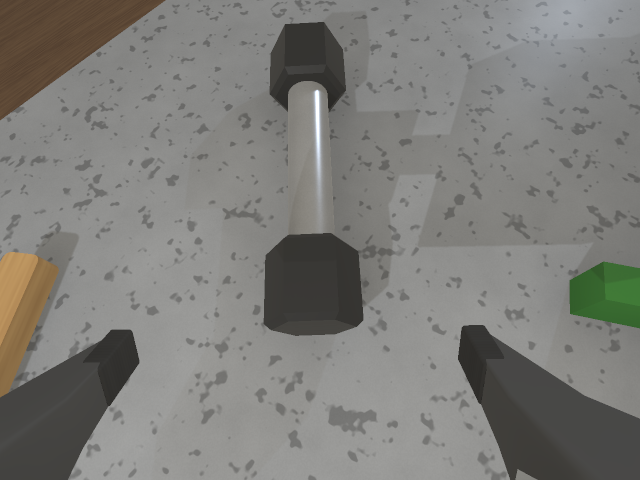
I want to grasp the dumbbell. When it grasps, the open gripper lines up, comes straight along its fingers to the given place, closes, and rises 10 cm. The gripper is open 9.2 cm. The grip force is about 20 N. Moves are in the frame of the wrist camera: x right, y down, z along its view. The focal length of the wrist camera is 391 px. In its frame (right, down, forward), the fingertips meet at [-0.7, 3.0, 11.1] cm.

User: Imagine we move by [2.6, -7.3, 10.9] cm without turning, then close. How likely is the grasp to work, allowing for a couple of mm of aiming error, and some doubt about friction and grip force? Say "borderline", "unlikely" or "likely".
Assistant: borderline
